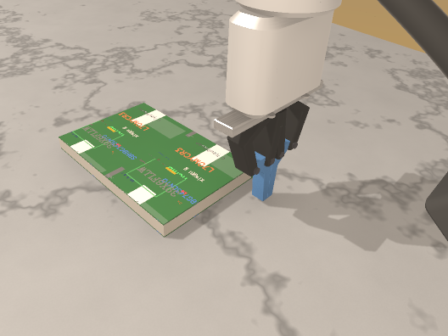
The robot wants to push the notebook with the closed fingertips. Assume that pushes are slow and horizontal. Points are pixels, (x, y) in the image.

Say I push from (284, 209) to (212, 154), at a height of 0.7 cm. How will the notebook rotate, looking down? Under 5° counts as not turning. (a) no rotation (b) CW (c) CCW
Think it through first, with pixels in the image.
In the image, it goes mostly left.
The center of mass is at (152, 156).
The push's line passes above the center of mass.
Pushing left, above the center of mass, turns it counterclockwise.
Answer: c
